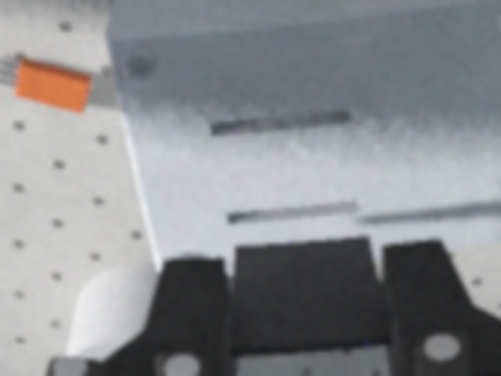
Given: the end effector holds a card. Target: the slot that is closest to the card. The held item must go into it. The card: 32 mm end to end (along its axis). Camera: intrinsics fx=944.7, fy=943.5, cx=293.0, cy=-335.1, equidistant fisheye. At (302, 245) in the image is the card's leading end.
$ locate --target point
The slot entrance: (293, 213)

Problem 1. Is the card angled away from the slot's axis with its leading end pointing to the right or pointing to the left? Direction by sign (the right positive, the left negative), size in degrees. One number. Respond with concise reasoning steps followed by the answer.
Leading end at (302, 245)
30 mm back along its center line: (310, 341)
If it were straight, that would be at (312, 367)
The difference has a component of 0.2 px to the left
At about 6.65 px/mm, that's 0.2 / 6.65 = 0.0 mm
Its tail end leans asin(0.0 / 30) = 0° that way
=> 0
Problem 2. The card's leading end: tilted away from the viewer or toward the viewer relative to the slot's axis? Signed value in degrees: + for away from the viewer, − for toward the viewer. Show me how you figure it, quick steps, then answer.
If it were straight, the card would be seen about 43° from end-on
It's seen about 32° from end-on
Its tail end leans 43 - 32 = 11° toward the viewer, so its leading end points away from the viewer
=> 11
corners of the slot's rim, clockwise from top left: (225, 212), (359, 199), (360, 211), (227, 225)
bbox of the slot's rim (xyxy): [225, 199, 360, 225]
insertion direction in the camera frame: [-0.05, -0.13, 0.99]
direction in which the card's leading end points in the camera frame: [-0.03, 0.06, 1.00]
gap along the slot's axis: 10.2 mm
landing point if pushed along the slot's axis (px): (299, 210)
